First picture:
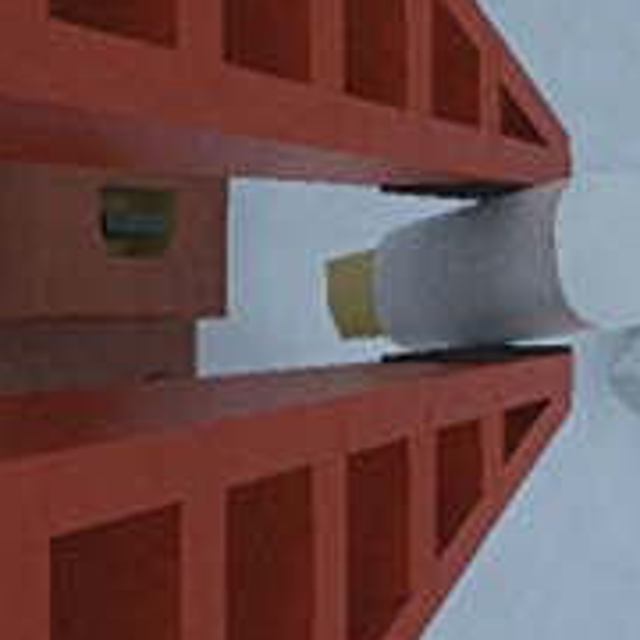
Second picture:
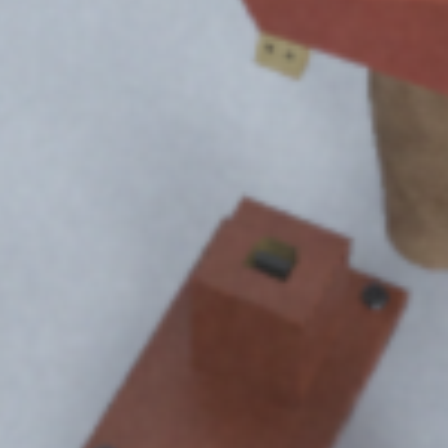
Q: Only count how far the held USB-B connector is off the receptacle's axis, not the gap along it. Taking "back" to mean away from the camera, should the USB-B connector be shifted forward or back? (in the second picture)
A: forward
